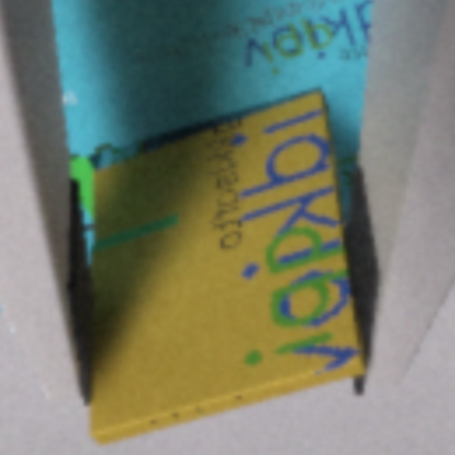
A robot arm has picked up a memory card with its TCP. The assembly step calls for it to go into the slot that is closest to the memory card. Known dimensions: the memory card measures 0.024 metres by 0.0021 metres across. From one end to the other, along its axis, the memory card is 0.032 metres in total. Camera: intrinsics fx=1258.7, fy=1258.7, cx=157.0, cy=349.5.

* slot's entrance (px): (205,133)
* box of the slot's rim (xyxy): [86, 86, 329, 176]
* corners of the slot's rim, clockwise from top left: (86,156), (321,86), (329,108), (97,176)
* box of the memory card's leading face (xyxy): [93, 89, 327, 183]
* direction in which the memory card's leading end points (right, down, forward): [-0.02, -0.79, 0.61]
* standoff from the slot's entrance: 1.0 mm
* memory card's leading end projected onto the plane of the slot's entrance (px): (207,132)
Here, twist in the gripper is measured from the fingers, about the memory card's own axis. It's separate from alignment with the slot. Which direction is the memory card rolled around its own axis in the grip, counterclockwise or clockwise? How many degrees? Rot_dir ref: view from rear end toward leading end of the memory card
counterclockwise, 22°
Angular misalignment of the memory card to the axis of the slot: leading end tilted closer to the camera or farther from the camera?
closer
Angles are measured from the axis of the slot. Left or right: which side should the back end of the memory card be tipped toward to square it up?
Left
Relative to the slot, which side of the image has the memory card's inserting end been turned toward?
Left
